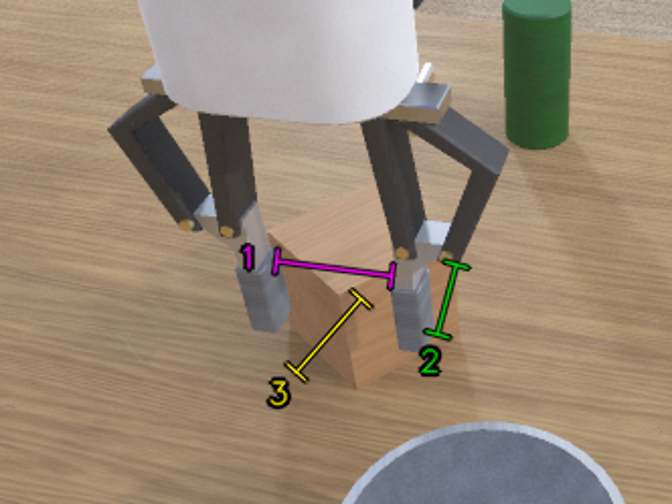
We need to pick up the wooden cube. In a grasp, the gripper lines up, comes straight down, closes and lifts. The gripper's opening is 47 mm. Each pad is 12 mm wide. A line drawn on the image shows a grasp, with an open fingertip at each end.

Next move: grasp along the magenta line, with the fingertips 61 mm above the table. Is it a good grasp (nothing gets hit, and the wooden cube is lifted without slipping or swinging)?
No.
